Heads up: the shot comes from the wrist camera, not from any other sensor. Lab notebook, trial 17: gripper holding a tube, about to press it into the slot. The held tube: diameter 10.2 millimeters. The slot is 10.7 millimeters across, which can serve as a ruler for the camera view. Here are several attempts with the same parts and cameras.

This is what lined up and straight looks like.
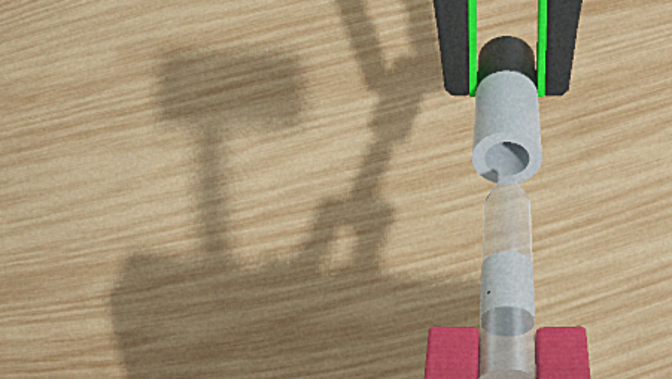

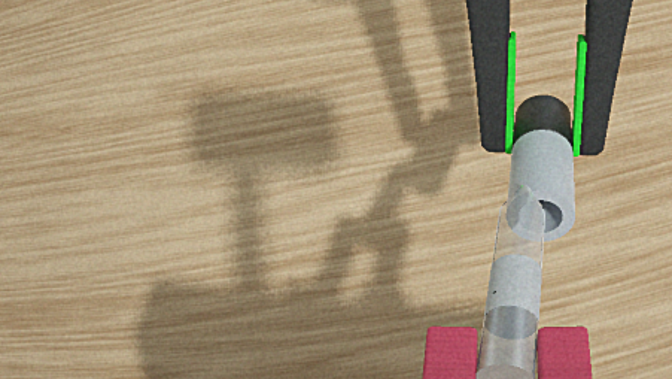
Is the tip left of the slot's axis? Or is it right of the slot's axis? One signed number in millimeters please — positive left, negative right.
4
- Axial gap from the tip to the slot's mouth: 0 mm
